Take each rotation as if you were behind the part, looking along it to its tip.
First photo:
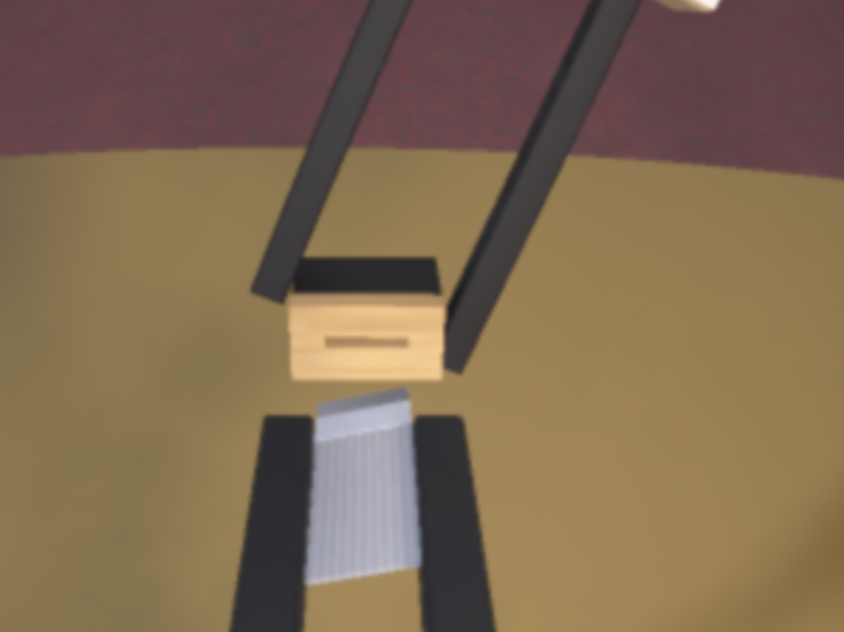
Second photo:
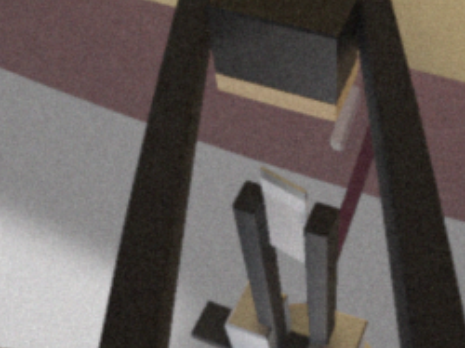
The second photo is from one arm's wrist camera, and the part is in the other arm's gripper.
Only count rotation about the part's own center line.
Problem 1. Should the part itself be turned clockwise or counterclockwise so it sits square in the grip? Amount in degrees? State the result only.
13° clockwise
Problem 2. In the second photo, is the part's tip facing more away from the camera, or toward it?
Toward
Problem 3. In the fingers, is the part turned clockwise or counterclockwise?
Counterclockwise
